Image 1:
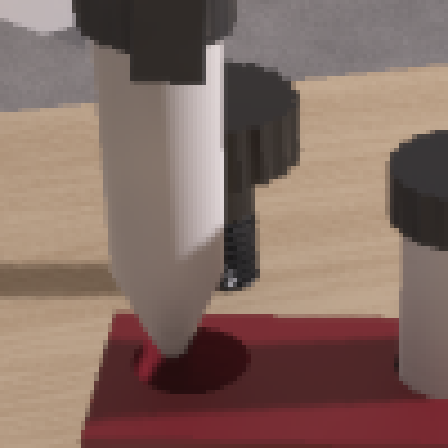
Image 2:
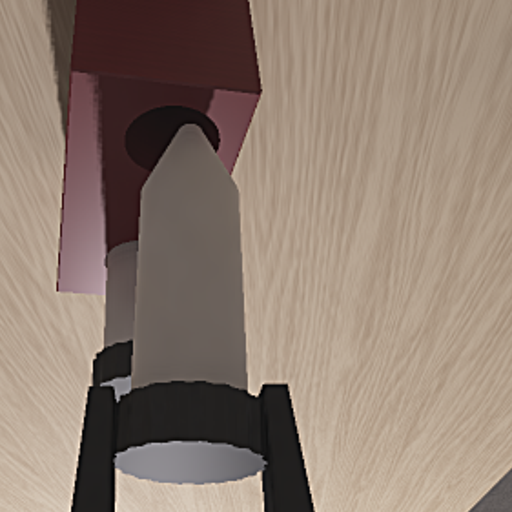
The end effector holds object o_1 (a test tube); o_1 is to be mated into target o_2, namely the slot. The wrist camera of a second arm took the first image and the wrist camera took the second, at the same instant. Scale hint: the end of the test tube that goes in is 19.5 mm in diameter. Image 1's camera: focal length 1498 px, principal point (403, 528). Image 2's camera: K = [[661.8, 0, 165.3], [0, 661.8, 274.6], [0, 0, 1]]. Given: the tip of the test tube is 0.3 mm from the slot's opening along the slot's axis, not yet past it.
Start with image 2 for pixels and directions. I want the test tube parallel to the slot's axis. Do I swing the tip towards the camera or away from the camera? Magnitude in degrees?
2° away
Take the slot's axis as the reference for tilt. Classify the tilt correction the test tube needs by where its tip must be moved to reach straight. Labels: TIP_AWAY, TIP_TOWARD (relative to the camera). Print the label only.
TIP_AWAY
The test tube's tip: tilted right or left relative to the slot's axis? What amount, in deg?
2° right
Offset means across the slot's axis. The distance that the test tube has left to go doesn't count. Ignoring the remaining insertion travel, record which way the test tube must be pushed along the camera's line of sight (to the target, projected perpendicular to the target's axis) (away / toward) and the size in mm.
Away, 3 mm
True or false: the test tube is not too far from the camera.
True
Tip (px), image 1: (171, 348)
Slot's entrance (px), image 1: (191, 360)
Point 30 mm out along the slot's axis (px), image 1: (178, 209)
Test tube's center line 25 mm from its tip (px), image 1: (165, 227)
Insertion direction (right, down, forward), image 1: [-0.02, 0.75, 0.66]
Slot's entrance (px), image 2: (172, 142)
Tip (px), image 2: (190, 131)
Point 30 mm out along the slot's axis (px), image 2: (175, 255)
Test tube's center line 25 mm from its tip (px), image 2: (189, 227)
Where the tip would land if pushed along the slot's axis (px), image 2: (190, 131)
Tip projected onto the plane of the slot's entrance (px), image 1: (171, 349)
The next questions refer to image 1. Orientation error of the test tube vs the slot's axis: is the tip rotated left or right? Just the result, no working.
Left
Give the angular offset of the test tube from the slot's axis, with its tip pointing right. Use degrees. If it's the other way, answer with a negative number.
-2
